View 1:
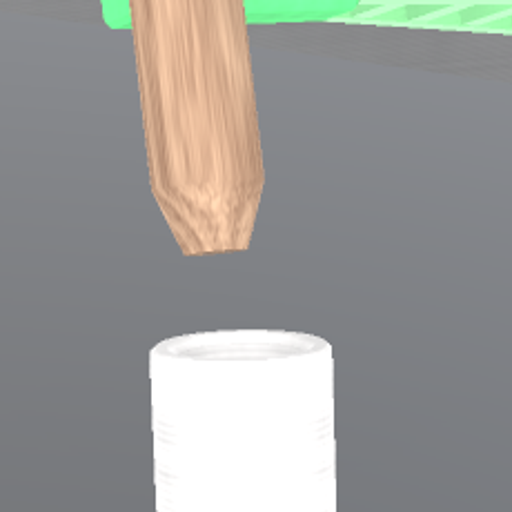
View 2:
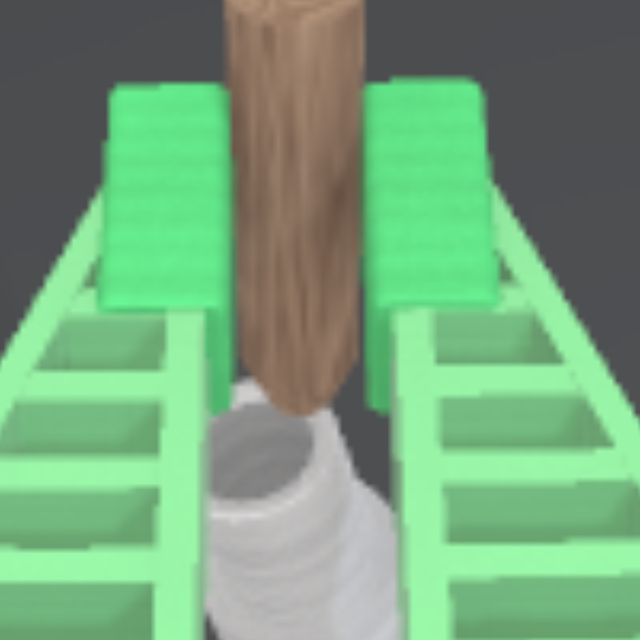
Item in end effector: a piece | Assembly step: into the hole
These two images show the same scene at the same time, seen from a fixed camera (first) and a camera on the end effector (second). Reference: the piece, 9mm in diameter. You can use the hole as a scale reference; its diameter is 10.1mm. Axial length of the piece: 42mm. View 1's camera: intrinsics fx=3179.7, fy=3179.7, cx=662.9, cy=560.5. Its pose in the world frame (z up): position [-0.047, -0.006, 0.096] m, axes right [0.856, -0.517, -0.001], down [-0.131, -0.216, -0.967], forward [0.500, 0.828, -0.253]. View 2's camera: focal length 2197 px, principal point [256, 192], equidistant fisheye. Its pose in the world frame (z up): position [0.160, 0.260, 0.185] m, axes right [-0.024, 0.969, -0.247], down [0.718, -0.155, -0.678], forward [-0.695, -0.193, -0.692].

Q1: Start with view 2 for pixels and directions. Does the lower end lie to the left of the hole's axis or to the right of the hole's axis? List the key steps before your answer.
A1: Lower end at [299, 391], hole at [250, 444]
Gap along the axis ≈ 6.6 mm
Pushed straight in, it lands at [318, 441]
Its miss has a component of 64.5 px to the right
Scale that way ≈ 12.45 px/mm
Offset = 64.5 / 12.45 = 5.2 mm
Answer: Right
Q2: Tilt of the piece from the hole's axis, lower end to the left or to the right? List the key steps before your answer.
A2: Lower end at [299, 391]
30 mm back along its center line: [296, 114]
If it were straight, that would be at [197, 120]
The difference has a component of 93.3 px to the right
At about 14.71 px/mm, that's 93.3 / 14.71 = 6.3 mm
Its top leans asin(6.3 / 30) = 12° that way, so its lower end points to the left
Answer: Left
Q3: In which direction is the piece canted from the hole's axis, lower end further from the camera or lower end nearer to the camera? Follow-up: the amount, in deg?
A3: Further, 5 deg
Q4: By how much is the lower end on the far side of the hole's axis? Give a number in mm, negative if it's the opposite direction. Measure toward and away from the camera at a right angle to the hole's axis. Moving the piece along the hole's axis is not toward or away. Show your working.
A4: View 2: lower end at [299, 391], hole at [250, 444]
View 1: lower end at [216, 252], hole at [241, 345]
Let g be the gap along the axis, d the offset away from view 2's camera, and s the offset to the right in view 2
s ≈ 5.2 mm
In view 2 it looks 2.4 mm out along the axis: 0.64 g + 0.76 d - 0.02 s = 2.4
In view 1 it looks 7.4 mm out along the axis: 0.98 g - 0.12 d + 0.14 s = 7.4
Solving: g = 6.5 mm, d = -2.2 mm
Answer: -2.2
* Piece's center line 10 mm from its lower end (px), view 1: [201, 127]
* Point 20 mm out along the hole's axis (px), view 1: [232, 90]
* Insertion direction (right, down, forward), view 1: [0.00, 0.97, 0.25]
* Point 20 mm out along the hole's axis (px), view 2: [183, 284]
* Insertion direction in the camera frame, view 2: [0.25, 0.68, 0.69]
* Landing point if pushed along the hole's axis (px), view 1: [219, 333]
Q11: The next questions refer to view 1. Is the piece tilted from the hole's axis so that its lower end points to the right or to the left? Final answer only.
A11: Right
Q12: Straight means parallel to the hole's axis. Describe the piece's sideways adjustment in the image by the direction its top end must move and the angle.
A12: Right, 5°
